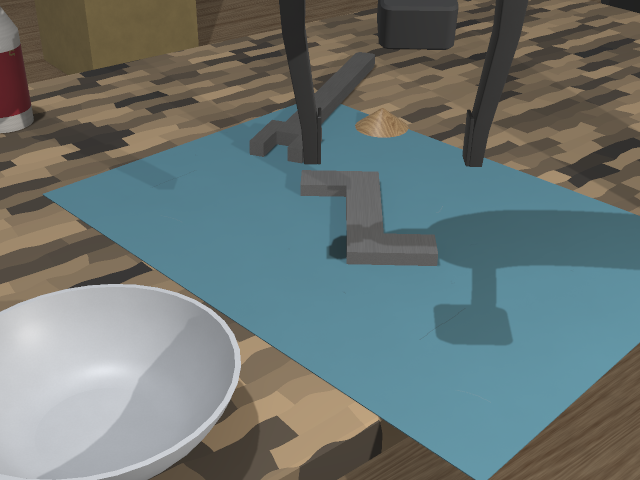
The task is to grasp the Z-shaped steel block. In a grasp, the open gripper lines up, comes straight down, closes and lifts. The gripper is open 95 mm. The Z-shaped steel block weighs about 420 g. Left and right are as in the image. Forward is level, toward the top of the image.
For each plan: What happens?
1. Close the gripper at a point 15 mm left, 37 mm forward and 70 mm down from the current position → It's held firmly, and lifts cleanly.
